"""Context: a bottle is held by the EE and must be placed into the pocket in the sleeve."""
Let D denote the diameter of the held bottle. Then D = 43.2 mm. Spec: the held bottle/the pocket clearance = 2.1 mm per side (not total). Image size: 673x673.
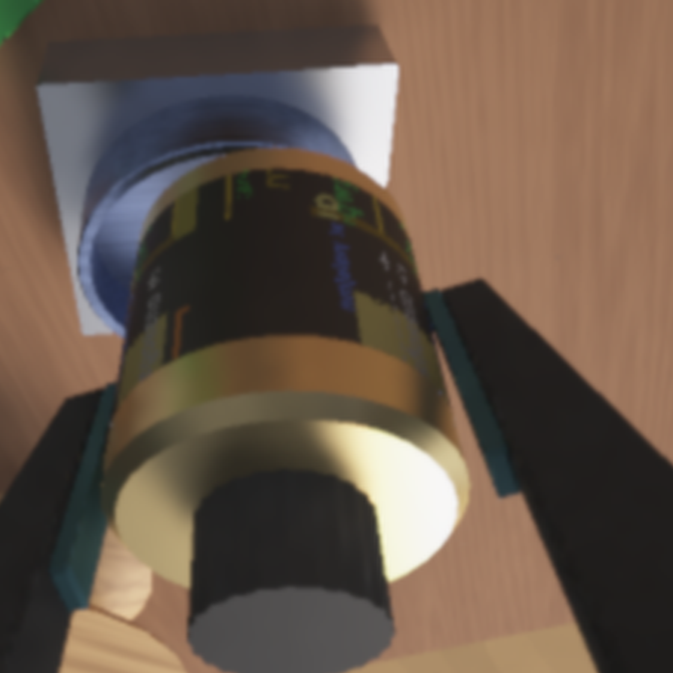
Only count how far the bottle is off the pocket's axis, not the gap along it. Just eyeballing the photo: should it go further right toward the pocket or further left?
It should go further left.
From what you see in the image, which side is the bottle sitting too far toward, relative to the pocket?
The right
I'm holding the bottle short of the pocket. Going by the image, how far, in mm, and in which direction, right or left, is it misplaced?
7 mm, right
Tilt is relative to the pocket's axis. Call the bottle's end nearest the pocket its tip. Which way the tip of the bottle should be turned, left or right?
It should be turned to the left.
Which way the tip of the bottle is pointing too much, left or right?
It points too much to the right.
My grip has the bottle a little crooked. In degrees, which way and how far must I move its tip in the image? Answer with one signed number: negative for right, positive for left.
5°
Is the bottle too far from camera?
No
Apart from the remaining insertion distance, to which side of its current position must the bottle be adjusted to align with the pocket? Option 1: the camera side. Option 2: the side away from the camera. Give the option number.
2
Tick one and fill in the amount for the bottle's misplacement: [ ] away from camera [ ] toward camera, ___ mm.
Toward camera, 7 mm
